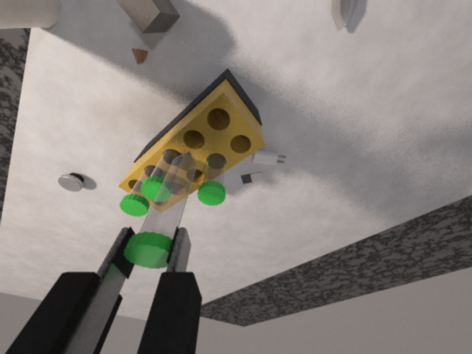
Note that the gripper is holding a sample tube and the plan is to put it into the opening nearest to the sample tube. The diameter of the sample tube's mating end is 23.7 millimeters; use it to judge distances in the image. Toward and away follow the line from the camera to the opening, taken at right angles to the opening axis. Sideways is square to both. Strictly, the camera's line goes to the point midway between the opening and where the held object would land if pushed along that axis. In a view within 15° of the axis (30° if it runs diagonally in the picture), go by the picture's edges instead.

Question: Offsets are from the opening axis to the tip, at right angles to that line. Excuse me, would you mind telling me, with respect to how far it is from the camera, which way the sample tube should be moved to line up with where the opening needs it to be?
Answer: Nearer the camera
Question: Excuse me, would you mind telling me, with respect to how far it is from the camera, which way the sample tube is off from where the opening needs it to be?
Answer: Too far from the camera
